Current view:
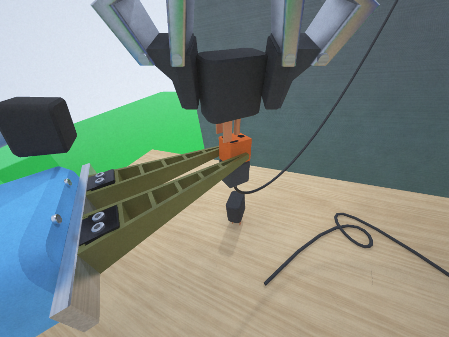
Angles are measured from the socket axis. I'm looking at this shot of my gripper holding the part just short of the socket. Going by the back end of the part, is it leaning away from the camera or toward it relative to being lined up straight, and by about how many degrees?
Toward the camera, 14°
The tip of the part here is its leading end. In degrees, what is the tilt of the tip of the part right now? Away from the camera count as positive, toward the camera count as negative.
+14°
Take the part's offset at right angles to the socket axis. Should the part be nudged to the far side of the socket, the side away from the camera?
Yes
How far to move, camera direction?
8.0 mm away from the camera.
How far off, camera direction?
8.0 mm too close to the camera.
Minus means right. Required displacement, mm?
-4.3 mm
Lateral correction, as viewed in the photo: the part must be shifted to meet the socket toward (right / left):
Right
